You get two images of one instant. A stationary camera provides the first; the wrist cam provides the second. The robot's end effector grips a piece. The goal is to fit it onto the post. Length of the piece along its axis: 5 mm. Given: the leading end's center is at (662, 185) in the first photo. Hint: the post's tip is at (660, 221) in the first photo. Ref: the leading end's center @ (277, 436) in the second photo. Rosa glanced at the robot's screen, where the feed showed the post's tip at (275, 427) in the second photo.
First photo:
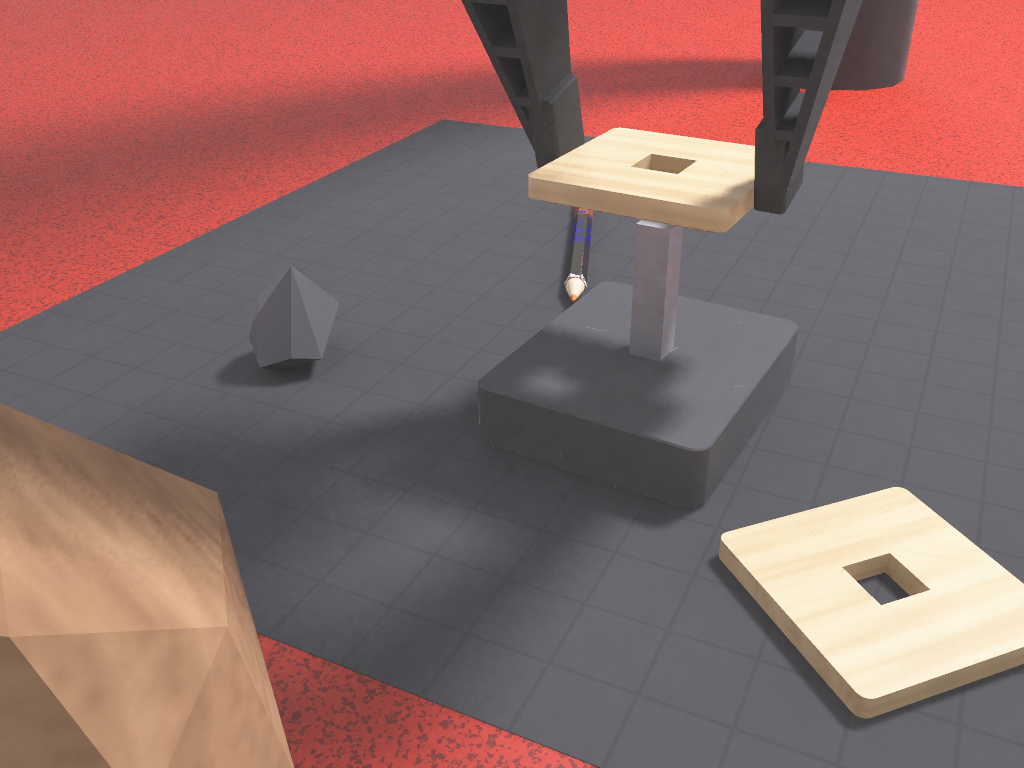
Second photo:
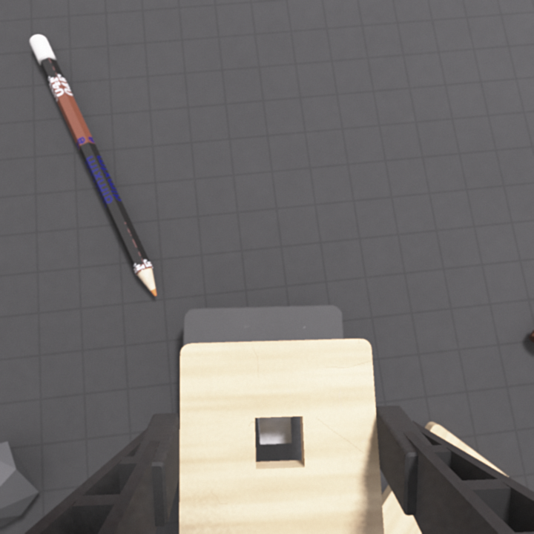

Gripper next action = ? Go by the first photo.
It's lined up and straight, so guide it straight on.

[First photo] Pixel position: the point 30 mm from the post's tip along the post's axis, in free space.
(669, 88)

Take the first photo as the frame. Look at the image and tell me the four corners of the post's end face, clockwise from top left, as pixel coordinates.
(636, 223), (651, 212), (684, 218), (670, 230)

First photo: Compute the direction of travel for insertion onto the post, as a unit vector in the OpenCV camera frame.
[0.01, 0.87, 0.50]

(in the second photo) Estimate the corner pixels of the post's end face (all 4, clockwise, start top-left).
(259, 411), (290, 410), (291, 443), (260, 444)

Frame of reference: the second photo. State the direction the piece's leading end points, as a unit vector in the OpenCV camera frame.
[-0.03, 0.16, 0.99]

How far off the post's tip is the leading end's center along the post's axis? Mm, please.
9 mm

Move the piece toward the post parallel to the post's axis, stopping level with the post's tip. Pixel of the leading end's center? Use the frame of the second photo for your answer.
(275, 427)

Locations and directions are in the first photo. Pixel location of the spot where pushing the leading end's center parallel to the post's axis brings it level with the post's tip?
(660, 221)
